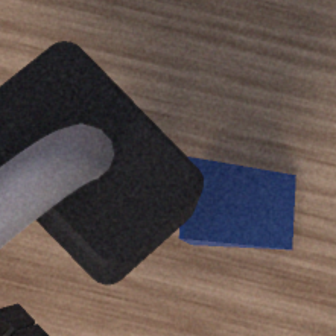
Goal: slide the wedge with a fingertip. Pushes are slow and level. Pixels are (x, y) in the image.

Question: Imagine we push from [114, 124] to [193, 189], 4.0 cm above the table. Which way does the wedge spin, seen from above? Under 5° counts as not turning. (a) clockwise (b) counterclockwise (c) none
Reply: c
